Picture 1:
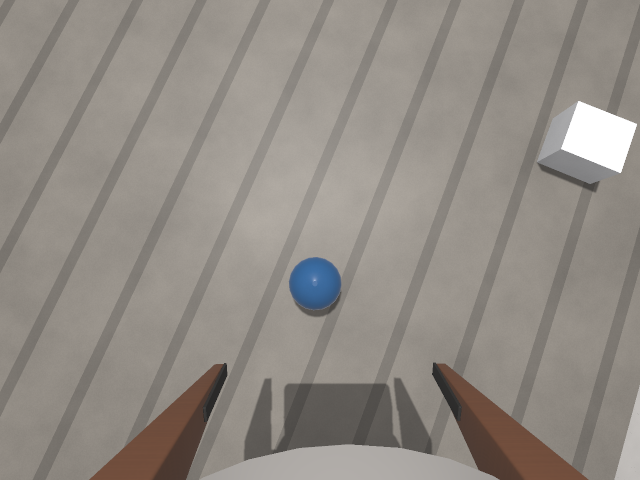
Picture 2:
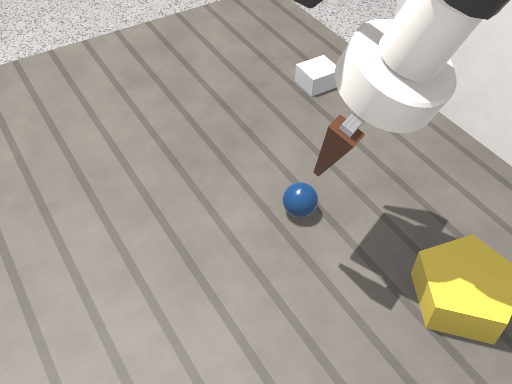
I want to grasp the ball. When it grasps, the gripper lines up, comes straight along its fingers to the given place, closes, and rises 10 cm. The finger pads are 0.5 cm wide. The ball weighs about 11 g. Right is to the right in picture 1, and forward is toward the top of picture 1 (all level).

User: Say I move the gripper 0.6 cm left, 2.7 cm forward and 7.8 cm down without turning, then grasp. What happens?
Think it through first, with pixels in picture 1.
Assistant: Open fingertips: [254, 288] and [376, 288]
Their height above the table: 1.9 cm
Way in: clear.
The fingers overlap it by 1.3 cm from their tips.
Width at the pads: 3.1 cm
Once gripped, the pads press on it about 10° from head-on.
Weight: about 11 g
Center of mass: [315, 283]
The pads can hold that.
Answer: It's held firmly, and lifts cleanly.

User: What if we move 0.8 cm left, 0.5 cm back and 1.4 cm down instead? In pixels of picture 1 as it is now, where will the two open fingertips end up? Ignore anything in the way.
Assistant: [216, 373] and [401, 372]

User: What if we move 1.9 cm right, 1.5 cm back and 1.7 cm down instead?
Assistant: [282, 396] and [465, 395]

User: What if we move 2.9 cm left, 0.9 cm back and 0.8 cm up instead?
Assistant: [134, 403] and [356, 402]

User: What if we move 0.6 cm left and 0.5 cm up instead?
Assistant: [207, 373] and [421, 372]

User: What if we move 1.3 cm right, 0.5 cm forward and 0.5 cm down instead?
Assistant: [265, 352] and [460, 351]

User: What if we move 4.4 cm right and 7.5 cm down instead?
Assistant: [335, 334] and [461, 334]

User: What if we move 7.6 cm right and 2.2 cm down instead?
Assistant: [415, 354] and [588, 354]

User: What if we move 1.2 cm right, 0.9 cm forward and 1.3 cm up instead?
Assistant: [254, 352] and [482, 351]
